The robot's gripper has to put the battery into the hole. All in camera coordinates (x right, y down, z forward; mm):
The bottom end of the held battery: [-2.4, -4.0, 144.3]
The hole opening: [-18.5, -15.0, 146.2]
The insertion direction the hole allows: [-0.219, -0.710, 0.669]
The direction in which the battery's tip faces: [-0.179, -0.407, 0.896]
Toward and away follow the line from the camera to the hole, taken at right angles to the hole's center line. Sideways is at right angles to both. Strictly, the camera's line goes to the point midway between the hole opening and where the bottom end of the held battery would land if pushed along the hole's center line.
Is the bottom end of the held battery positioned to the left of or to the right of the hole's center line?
right

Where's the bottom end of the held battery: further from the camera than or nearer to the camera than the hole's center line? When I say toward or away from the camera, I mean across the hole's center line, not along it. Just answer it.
further

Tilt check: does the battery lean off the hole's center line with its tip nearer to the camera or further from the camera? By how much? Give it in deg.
further, 22°
